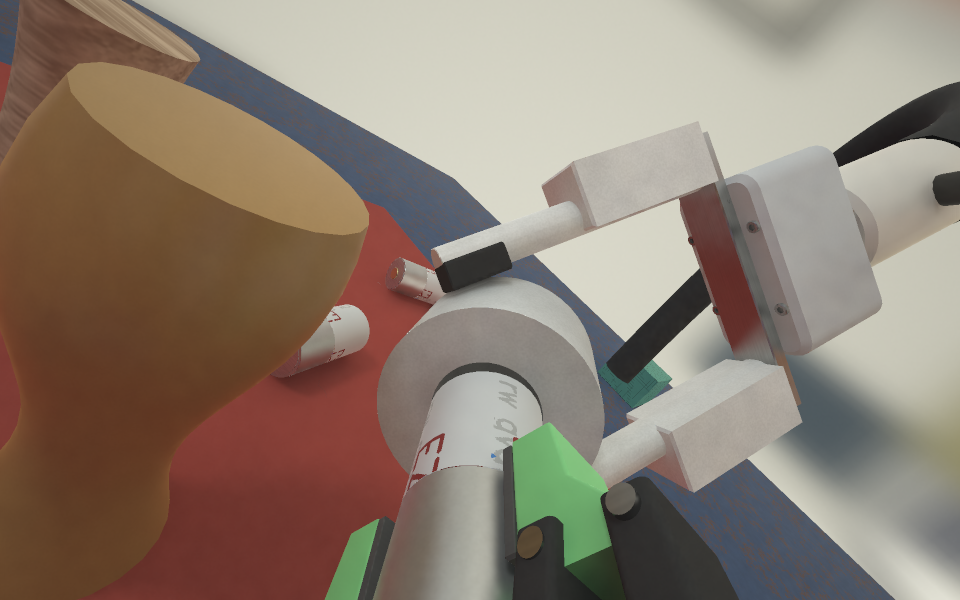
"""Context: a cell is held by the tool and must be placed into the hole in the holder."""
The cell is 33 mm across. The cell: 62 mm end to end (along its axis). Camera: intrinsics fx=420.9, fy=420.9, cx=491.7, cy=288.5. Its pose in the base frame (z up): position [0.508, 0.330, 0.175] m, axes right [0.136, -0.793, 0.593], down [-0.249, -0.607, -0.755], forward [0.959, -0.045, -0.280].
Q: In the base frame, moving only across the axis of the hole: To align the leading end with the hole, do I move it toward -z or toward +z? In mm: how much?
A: -z, 0.3 mm

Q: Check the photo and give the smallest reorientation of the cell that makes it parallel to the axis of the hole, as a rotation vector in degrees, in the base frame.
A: [0, 3, -8]

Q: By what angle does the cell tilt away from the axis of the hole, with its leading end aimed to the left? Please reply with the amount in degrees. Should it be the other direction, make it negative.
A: 6.8

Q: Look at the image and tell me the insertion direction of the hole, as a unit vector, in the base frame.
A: [1.00, 0.00, 0.01]

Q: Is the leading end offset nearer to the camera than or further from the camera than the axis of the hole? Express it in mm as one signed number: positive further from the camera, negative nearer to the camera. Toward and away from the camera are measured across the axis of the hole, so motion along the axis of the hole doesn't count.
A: -0.2

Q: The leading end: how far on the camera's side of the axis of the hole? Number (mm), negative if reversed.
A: 0.2

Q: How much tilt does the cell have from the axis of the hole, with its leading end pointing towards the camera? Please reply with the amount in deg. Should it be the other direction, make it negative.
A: 5.7

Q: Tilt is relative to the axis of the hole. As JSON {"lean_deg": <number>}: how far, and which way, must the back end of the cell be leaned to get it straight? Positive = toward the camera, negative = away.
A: {"lean_deg": 5.7}

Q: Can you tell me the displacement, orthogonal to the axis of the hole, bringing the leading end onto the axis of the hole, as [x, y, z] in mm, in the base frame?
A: [0.0, 0.0, -0.3]
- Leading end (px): (485, 418)
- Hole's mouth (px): (486, 414)
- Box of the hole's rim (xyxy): [431, 362, 542, 462]
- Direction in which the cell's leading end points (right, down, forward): [0.05, -0.38, 0.92]
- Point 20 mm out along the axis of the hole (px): (473, 457)
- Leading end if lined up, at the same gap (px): (484, 419)
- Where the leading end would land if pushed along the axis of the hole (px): (486, 413)
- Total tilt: 8.9 deg
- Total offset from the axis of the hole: 0.3 mm
